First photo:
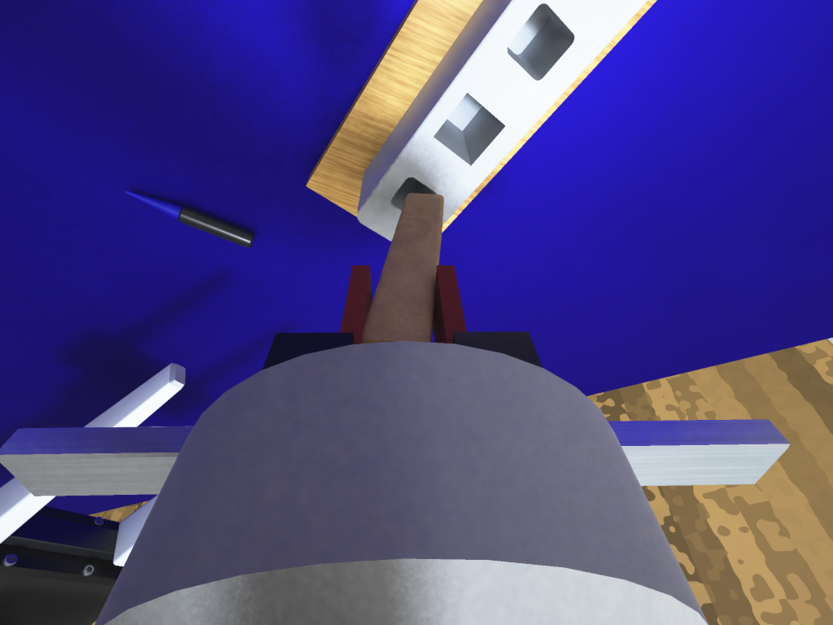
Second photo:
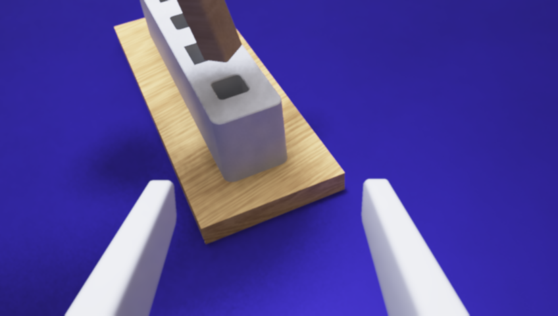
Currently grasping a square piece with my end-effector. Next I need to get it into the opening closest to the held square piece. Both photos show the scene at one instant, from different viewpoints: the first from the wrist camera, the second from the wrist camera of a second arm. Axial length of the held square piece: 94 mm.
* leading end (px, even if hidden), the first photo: (424, 211)
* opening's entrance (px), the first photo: (413, 199)
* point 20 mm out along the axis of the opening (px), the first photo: (414, 224)
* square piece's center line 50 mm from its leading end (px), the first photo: (412, 271)
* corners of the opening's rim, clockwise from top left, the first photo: (409, 175), (439, 195), (417, 221), (388, 202)
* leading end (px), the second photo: (223, 52)
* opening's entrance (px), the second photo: (229, 86)
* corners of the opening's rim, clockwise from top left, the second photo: (209, 82), (238, 73), (250, 90), (219, 100)
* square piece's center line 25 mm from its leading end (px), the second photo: (203, 7)
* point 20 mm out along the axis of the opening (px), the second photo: (223, 51)
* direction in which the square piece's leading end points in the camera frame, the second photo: [0.28, 0.68, 0.68]
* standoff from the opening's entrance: 16 mm
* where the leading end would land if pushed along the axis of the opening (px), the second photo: (228, 79)
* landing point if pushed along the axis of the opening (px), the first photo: (423, 192)

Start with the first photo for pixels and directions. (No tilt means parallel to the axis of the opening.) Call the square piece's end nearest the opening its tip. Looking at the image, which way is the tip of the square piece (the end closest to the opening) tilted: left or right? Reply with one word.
right

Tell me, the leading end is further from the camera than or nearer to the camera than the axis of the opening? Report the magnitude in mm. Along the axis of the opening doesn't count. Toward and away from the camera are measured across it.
nearer, 3 mm

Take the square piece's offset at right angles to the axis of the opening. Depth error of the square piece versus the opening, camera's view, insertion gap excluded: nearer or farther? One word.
nearer

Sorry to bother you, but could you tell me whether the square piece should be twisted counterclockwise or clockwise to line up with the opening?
Clockwise

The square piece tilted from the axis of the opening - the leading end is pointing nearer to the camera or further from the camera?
further

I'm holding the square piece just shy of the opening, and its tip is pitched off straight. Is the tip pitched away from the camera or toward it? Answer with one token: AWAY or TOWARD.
AWAY
